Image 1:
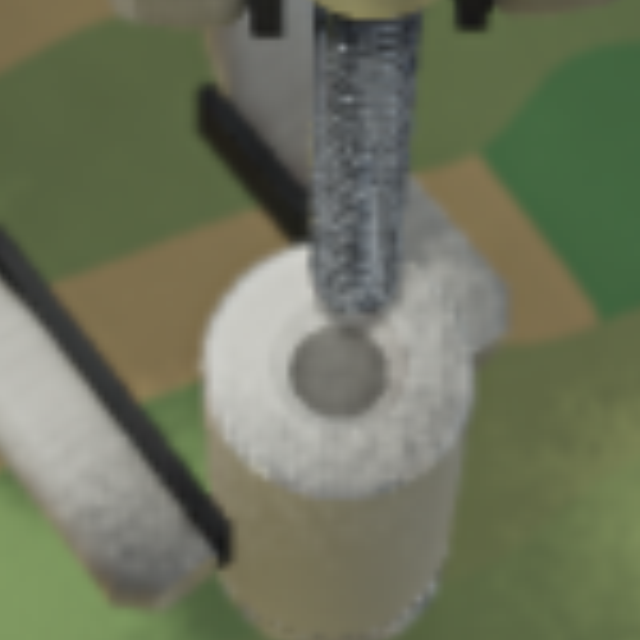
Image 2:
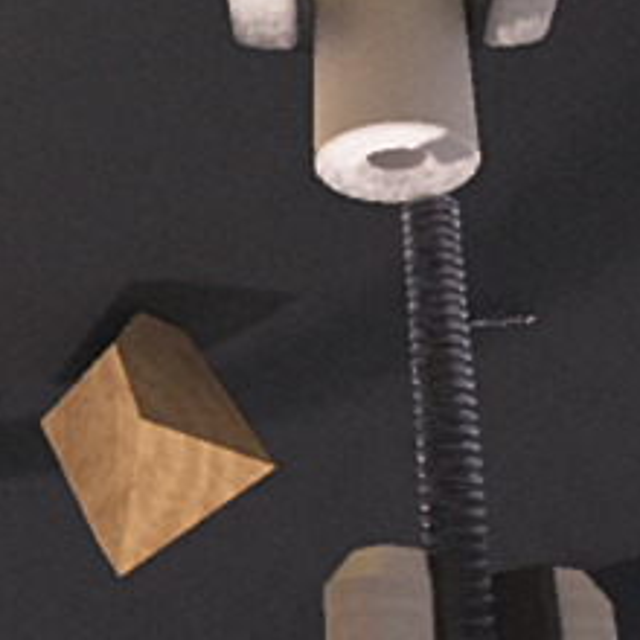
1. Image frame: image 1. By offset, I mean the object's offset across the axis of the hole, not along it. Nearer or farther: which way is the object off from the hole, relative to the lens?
Farther
